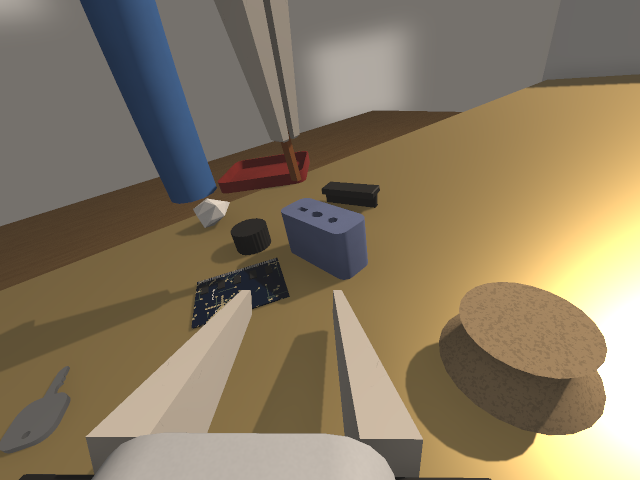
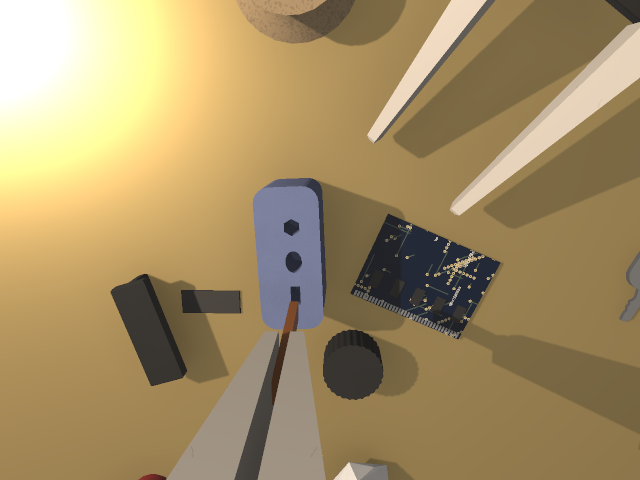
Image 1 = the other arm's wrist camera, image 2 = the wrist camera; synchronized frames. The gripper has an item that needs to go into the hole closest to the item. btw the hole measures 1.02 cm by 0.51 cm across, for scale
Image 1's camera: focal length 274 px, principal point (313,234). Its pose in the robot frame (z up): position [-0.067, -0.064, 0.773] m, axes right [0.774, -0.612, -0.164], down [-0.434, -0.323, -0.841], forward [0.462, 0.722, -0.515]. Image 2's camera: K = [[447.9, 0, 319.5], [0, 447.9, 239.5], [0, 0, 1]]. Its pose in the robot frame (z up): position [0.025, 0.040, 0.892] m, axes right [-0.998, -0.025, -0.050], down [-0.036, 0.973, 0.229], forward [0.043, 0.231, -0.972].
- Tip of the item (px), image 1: (296,180)
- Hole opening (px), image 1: (302,209)
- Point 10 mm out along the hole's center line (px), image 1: (300,199)
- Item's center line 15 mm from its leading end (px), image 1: (291,161)
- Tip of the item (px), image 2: (294,310)
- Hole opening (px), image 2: (295,295)
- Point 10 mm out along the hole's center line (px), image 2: (293,302)
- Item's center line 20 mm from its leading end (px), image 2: (289,332)
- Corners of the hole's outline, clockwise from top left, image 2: (290,286), (299,286), (300,304), (291,304)
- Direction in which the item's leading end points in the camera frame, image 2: [0.05, -0.34, 0.94]
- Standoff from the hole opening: 28.9 mm
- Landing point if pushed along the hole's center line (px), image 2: (300,289)
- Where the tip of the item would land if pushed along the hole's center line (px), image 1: (303,211)
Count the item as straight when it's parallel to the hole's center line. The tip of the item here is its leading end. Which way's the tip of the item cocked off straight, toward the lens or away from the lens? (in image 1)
Toward
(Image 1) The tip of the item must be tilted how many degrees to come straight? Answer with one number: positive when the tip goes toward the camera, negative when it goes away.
-5.5°
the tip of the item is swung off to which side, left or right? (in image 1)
right
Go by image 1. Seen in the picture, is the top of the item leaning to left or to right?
left
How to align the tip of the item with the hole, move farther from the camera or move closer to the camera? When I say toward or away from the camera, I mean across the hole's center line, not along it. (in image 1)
Farther
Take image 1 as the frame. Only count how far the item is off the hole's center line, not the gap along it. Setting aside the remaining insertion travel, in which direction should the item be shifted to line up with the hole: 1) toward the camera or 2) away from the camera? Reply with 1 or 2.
2
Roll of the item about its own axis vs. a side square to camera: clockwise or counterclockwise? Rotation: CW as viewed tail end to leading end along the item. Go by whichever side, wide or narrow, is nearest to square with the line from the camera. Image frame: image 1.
Counterclockwise
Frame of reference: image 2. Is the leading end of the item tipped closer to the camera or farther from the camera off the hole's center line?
Closer
